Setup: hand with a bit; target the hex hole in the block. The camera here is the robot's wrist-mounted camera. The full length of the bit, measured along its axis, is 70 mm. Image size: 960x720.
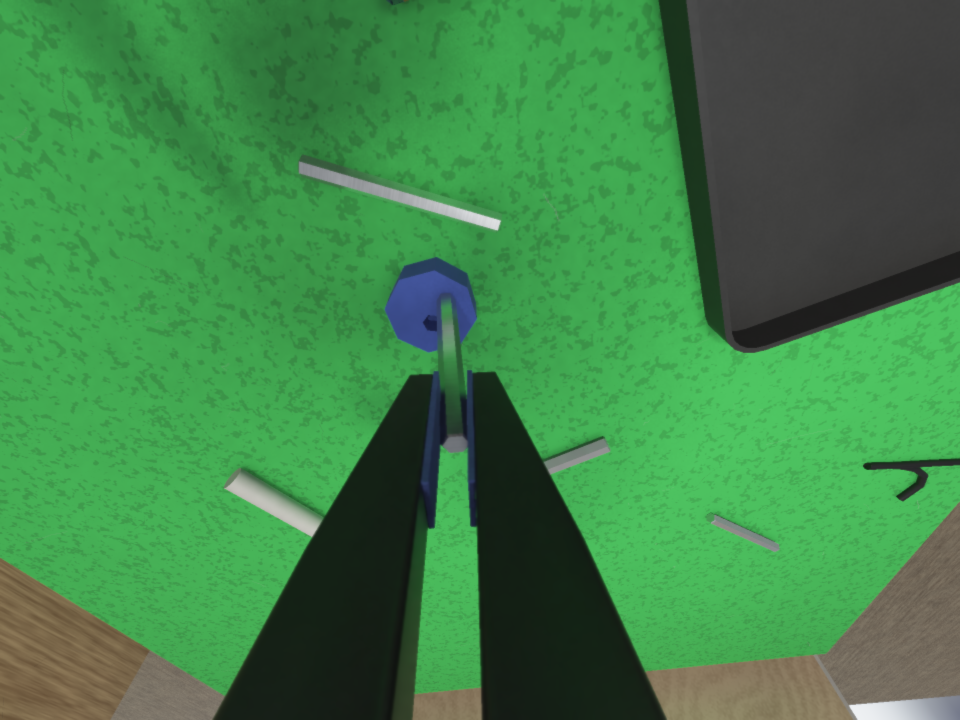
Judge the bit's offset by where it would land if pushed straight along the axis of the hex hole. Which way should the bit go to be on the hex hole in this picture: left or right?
left

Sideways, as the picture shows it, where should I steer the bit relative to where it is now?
Further left

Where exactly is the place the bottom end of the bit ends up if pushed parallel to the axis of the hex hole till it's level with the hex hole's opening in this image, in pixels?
(446, 297)

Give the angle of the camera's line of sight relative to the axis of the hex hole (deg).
29.2°

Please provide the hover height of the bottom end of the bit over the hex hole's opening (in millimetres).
2.0 mm

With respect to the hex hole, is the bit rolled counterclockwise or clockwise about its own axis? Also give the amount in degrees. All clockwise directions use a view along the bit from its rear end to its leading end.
counterclockwise, 8.8°

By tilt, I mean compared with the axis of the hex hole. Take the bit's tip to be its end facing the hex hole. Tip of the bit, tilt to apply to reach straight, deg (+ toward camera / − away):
-1.9°

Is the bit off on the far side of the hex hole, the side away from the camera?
No

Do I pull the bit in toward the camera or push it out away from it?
Push it out away from the camera, 11.6 mm.

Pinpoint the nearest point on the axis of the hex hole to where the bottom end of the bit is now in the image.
(432, 325)

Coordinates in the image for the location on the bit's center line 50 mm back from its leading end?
(452, 387)

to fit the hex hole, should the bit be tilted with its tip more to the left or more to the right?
right

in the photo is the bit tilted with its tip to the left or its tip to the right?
left

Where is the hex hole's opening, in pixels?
(432, 323)

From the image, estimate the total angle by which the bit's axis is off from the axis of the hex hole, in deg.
4.8°
